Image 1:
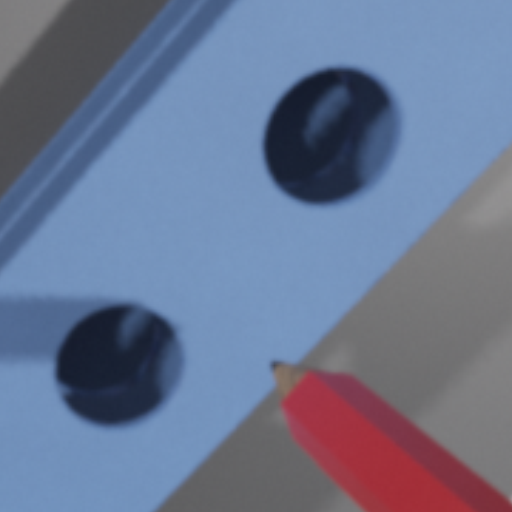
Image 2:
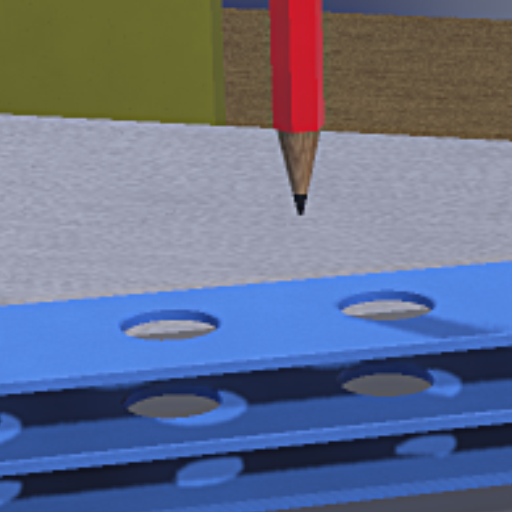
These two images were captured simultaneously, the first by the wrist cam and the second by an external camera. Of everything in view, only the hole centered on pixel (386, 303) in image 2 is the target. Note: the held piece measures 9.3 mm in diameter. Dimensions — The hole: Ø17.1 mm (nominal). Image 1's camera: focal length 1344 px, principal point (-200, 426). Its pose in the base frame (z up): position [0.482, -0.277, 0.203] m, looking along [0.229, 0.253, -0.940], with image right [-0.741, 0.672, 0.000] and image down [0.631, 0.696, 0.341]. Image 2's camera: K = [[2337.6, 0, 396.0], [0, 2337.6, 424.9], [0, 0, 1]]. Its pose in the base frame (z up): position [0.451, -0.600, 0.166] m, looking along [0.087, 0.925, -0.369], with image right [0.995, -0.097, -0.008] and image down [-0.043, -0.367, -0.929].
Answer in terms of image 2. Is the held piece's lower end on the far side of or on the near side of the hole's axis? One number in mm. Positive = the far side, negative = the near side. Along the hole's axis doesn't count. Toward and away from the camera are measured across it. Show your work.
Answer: Image 2: leading end at (300, 214), hole at (386, 303)
Image 1: leading end at (274, 363), hole at (120, 368)
Let g be the gap along the axis, d the offset away from image 2's camera, and s the offset to the right in image 2
s ≈ -14.9 mm
In image 2 it looks 15.9 mm out along the axis: 0.95 g + 0.32 d + 0.01 s = 15.9
In image 1 it looks 10.2 mm out along the axis: 0.37 g + 0.93 d = 10.2
Solving: g = 15.2 mm, d = 4.9 mm
Answer: 4.9
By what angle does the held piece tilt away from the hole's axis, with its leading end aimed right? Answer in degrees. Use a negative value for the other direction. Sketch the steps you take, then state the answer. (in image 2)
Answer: Leading end at (300, 214)
30 mm back along its center line: (296, 46)
If it were straight, that would be at (296, 46)
The difference has a component of 0.0 px left
At about 5.82 px/mm, that's 0.0 / 5.82 = 0.0 mm
Its rear end leans asin(0.0 / 30) = 0° that way
Answer: 0
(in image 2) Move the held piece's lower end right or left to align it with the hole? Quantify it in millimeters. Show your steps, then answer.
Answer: Leading end at (300, 214), hole at (386, 303)
Gap along the axis ≈ 15.3 mm
Pushed straight in, it lands at (302, 296)
Its miss has a component of 83.7 px left
Scale that way ≈ 5.61 px/mm
Offset = 83.7 / 5.61 = 14.9 mm
Answer: right, 14.9 mm
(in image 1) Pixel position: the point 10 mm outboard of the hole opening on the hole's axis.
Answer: (138, 392)
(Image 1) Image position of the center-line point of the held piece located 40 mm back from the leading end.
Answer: (416, 492)
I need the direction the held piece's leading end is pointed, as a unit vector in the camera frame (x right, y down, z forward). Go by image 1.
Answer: [0.00, -0.34, 0.94]
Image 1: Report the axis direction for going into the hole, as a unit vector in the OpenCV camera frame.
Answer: [0.00, -0.34, 0.94]
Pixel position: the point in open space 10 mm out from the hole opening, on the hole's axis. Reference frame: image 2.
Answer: (385, 249)
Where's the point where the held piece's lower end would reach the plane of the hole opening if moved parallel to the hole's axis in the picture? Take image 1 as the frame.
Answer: (235, 329)
